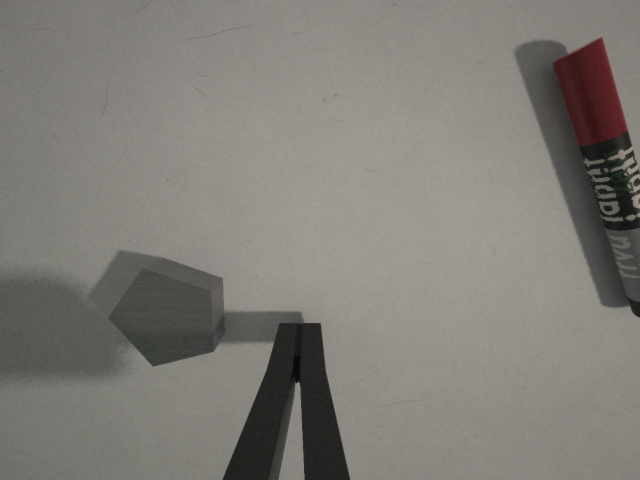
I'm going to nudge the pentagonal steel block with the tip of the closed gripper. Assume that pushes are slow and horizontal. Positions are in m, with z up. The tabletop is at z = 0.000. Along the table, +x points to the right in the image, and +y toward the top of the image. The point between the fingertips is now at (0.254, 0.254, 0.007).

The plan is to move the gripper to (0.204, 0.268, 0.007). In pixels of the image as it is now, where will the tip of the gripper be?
(206, 312)

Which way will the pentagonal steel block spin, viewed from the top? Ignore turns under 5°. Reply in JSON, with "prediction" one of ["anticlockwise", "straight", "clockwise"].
{"prediction": "straight"}

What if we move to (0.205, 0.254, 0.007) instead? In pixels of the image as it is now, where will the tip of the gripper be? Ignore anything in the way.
(211, 336)

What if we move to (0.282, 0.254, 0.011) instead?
(353, 340)

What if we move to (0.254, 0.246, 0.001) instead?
(301, 342)
